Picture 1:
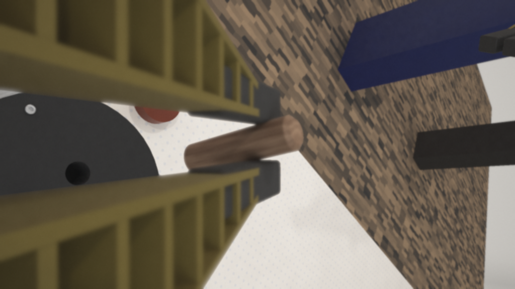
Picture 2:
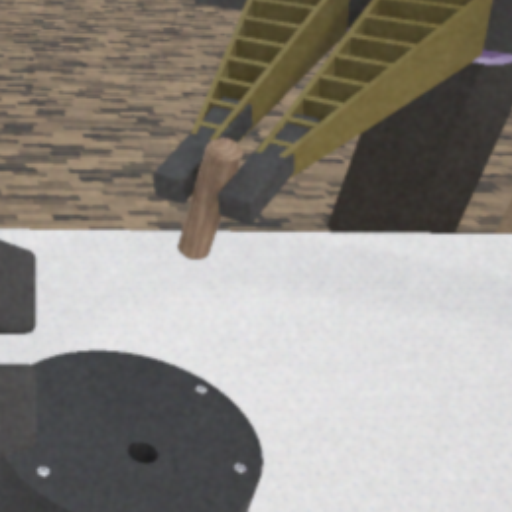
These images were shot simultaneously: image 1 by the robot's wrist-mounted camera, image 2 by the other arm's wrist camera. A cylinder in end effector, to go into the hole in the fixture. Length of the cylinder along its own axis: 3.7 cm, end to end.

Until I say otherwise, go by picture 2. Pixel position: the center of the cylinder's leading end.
[192, 252]
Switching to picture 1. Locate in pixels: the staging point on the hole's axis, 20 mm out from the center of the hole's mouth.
[96, 171]
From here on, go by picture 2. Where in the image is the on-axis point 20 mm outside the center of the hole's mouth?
[154, 408]
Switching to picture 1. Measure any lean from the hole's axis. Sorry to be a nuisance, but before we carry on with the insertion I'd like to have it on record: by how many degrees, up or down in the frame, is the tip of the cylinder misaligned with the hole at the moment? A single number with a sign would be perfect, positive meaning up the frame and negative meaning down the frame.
-6°
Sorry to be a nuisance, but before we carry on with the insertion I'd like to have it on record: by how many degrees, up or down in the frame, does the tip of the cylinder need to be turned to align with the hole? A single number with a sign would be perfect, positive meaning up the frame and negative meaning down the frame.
+6°
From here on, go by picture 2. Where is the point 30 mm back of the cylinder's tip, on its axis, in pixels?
[219, 167]
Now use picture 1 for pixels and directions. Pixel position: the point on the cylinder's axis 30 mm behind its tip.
[274, 137]
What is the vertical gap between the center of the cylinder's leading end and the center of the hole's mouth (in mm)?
81.8 mm
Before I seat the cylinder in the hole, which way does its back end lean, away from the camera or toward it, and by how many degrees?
Away from the camera, by 10 degrees.
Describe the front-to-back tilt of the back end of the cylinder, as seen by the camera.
Leaning away from the camera
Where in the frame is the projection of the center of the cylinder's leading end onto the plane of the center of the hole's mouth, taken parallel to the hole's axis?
[84, 172]
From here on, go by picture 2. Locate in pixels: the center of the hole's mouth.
[142, 452]
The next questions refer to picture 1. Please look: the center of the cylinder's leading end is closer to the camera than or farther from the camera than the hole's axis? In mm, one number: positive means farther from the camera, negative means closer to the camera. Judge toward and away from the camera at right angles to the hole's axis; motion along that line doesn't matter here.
2.9
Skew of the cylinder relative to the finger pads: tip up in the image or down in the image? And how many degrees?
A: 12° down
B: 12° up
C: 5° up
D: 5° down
A
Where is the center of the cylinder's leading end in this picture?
[192, 159]
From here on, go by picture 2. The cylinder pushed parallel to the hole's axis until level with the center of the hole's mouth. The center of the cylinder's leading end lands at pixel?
[138, 456]
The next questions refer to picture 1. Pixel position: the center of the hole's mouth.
[78, 173]
